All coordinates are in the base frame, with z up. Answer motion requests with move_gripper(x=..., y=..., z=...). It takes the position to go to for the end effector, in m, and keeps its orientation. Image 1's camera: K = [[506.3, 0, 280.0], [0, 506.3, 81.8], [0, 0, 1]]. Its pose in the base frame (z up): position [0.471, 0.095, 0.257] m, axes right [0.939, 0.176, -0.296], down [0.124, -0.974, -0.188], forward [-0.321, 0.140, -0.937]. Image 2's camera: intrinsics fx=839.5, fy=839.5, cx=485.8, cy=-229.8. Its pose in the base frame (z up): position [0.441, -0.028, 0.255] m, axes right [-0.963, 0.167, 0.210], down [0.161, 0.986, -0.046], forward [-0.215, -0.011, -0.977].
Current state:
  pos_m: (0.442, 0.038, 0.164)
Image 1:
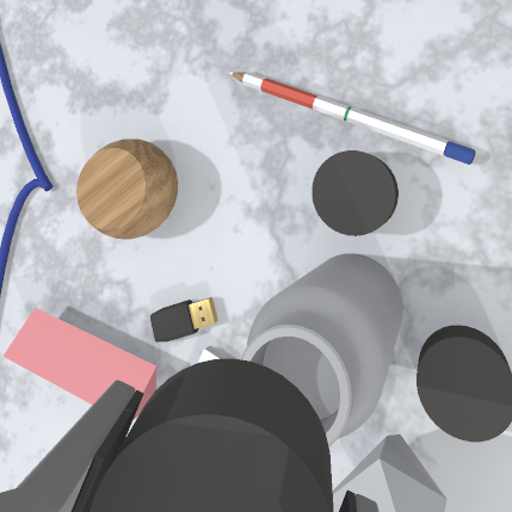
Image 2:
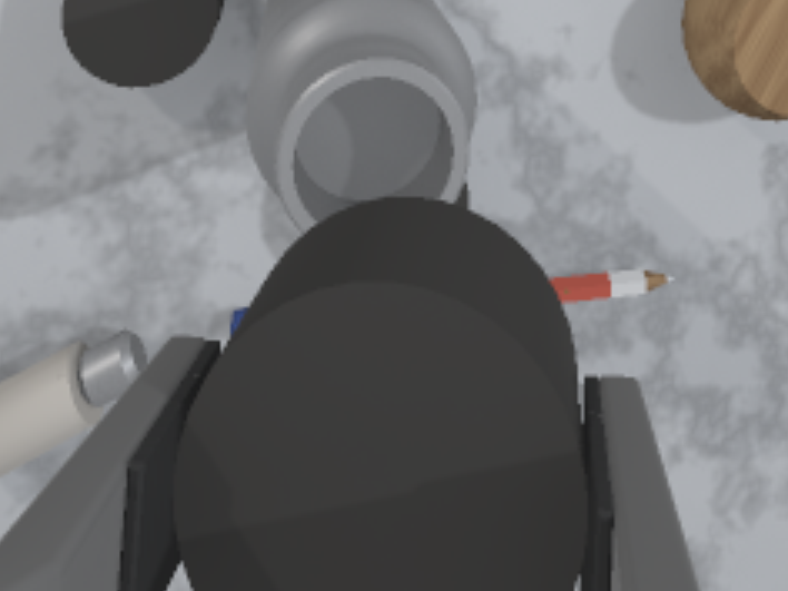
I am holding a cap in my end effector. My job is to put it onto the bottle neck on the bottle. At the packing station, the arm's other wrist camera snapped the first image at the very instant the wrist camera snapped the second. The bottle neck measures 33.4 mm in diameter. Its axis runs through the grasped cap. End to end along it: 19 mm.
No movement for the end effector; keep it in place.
move_gripper(x=0.442, y=0.038, z=0.164)
